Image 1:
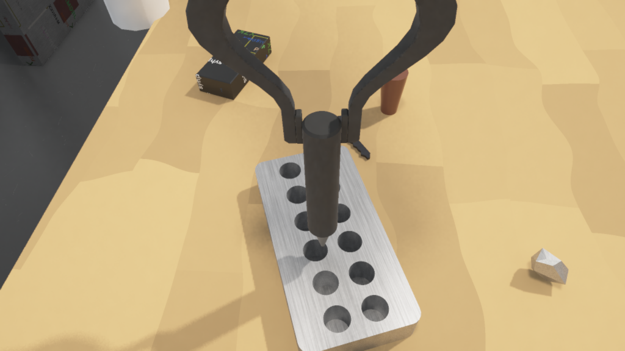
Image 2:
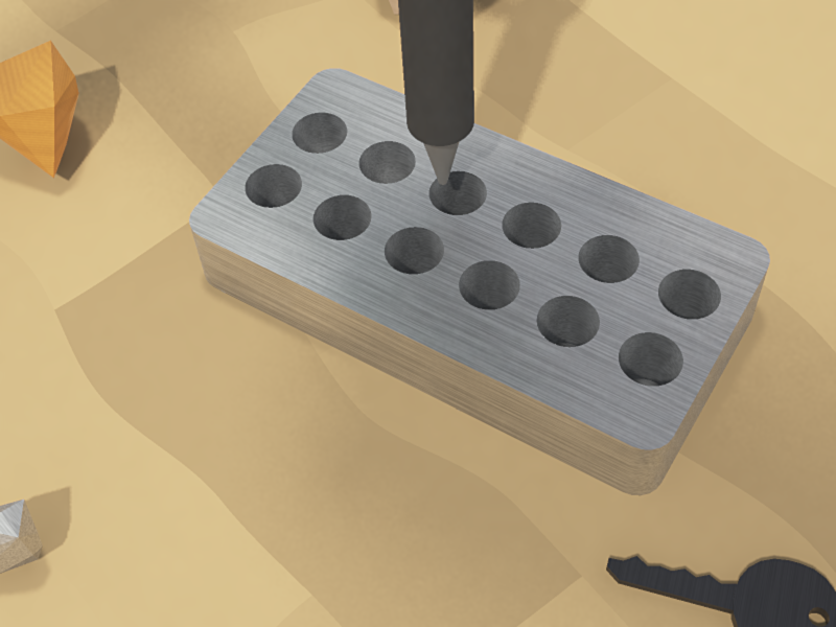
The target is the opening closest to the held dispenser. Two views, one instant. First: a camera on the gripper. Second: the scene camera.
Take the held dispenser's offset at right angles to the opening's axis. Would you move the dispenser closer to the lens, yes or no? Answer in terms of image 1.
No
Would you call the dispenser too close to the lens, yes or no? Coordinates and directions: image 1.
Yes
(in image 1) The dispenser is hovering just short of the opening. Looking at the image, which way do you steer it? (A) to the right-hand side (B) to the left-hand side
B
